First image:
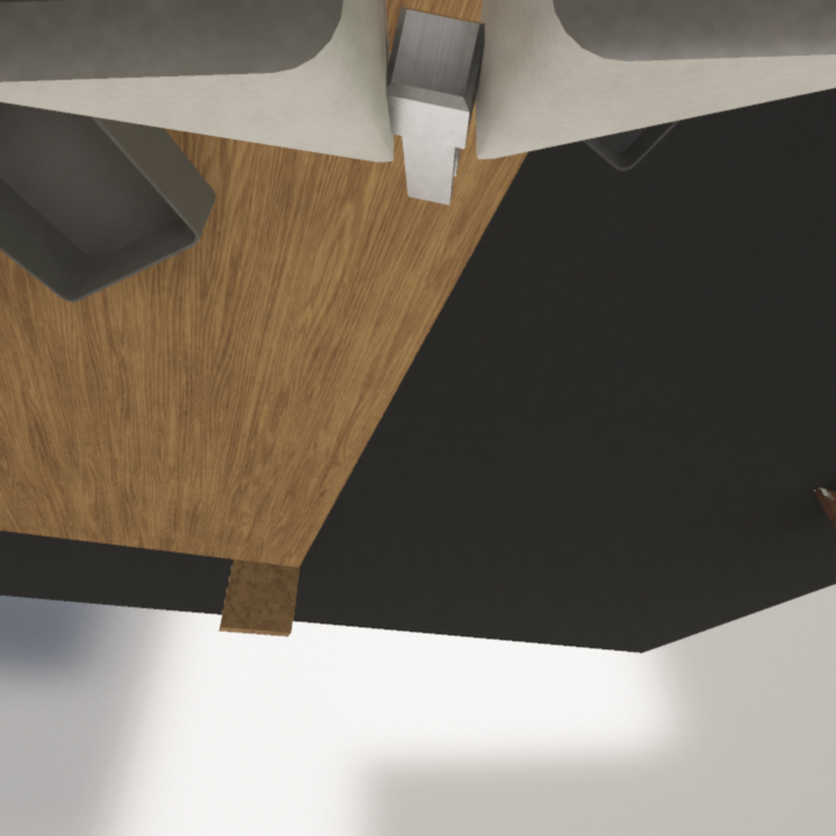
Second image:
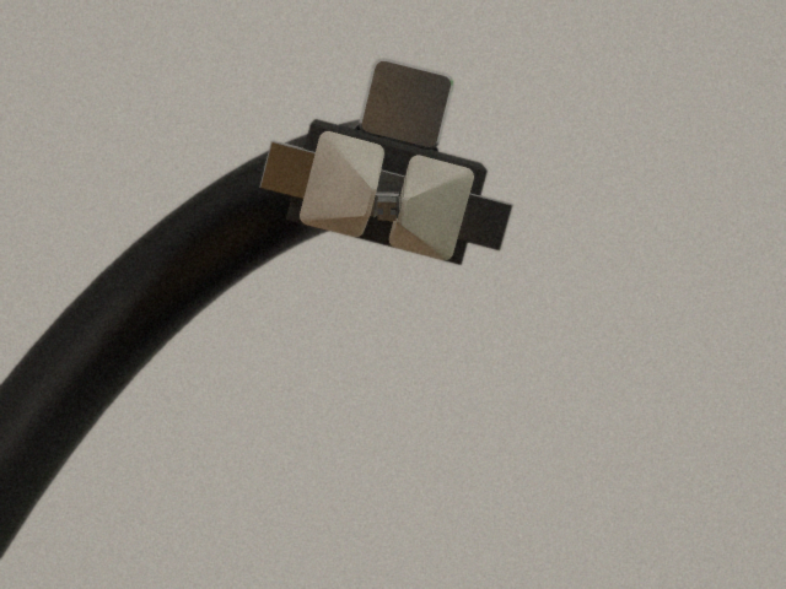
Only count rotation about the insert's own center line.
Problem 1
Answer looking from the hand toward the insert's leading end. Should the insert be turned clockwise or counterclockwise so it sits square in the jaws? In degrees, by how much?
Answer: 13.5 degrees counterclockwise
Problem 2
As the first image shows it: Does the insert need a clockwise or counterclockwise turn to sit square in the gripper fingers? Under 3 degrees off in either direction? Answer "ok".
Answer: counterclockwise
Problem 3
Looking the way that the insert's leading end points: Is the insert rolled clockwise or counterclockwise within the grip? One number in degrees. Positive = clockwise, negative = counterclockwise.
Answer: 13.5
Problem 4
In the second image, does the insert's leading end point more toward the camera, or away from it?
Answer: toward
